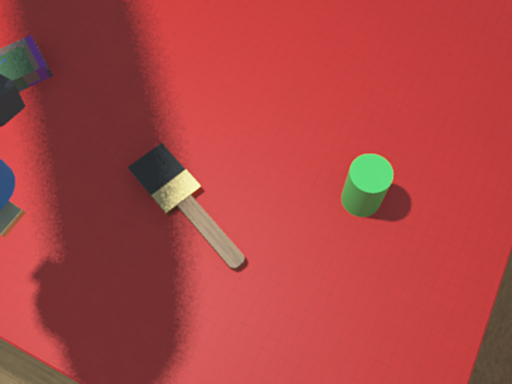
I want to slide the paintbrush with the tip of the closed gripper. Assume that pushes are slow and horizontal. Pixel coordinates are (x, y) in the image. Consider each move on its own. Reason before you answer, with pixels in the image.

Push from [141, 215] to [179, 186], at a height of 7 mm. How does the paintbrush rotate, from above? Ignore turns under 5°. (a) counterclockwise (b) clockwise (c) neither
Center of mass: [182, 198]
Looking along the push, its line passes 13 mm left of the center of mass.
Pushing on the left turns it clockwise.
Answer: b

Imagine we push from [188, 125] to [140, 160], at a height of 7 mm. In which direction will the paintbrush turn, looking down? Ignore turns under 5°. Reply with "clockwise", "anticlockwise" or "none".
Center of mass: [182, 198]
Looking along the push, its line passes 66 mm right of the center of mass.
Pushing on the right turns it counterclockwise.
Answer: anticlockwise

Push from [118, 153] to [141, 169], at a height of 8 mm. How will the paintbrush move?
Center of mass: [182, 198]
The line of the push goes through the center of mass.
That leaves almost no lever to turn it.
Answer: It slides along with almost no turn.
